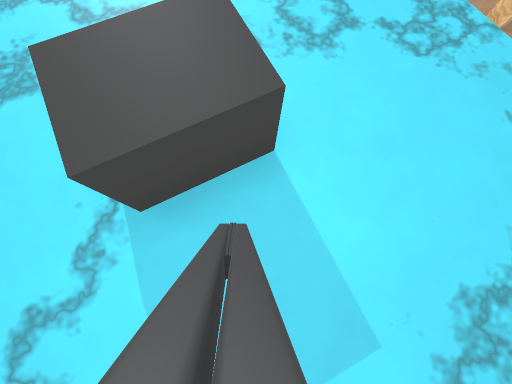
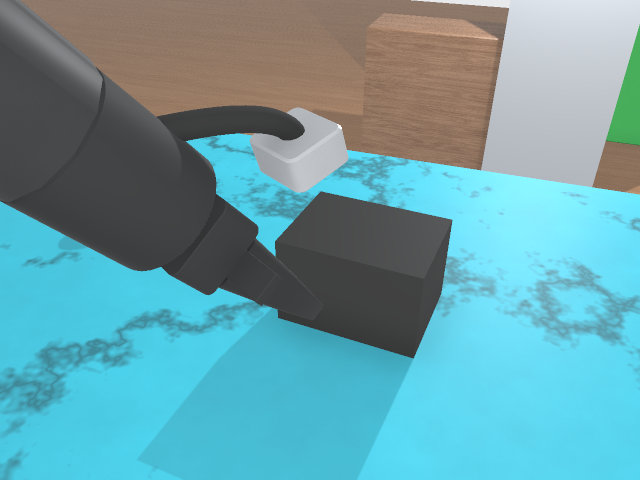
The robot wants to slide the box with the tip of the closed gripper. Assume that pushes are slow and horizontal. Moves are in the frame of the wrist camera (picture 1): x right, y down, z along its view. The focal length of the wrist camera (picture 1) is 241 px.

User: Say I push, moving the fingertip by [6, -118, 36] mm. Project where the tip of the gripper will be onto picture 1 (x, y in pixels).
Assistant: [247, 39]

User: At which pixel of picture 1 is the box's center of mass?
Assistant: [175, 108]

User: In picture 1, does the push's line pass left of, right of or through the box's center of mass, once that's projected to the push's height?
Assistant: Right of it

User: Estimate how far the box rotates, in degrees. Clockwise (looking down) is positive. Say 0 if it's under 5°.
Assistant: -32

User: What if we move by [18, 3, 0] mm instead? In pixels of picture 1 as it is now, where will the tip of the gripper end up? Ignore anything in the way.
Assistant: [270, 239]

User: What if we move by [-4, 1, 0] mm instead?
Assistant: [224, 236]

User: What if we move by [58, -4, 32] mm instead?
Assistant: [331, 218]

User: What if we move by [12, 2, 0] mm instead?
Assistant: [259, 237]

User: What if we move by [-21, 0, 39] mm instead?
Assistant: [207, 222]

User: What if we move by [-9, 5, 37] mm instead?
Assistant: [224, 231]
